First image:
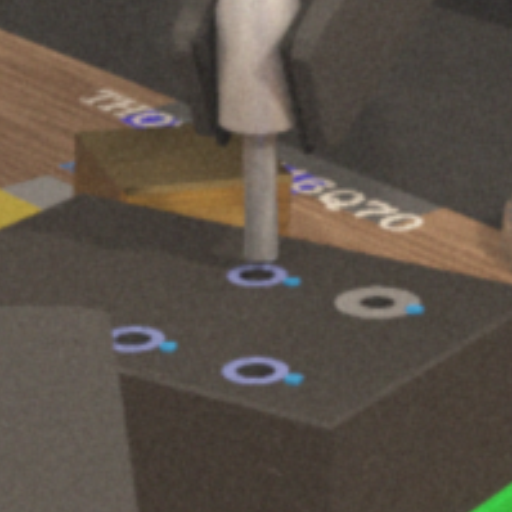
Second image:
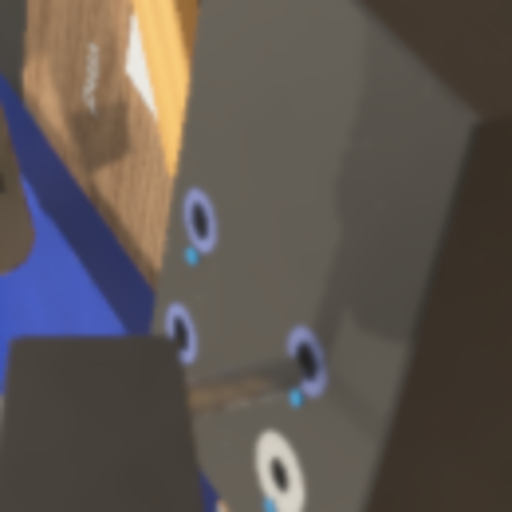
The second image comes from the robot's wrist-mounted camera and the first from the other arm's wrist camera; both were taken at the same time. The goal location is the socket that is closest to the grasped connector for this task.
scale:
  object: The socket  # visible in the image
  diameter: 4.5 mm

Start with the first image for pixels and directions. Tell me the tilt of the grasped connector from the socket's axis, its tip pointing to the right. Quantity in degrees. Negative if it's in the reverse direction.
0
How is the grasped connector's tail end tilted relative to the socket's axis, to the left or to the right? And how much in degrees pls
0 degrees
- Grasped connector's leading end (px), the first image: (261, 260)
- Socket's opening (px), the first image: (257, 275)
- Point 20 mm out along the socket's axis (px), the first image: (254, 118)
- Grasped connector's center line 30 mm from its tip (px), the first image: (258, 22)
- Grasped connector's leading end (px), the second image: (298, 371)
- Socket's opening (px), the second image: (307, 361)
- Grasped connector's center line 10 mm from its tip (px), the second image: (211, 393)
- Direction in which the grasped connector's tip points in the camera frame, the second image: [0.92, -0.22, 0.32]
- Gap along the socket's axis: 2 mm
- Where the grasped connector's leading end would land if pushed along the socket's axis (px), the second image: (312, 367)
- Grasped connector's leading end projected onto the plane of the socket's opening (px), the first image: (261, 272)
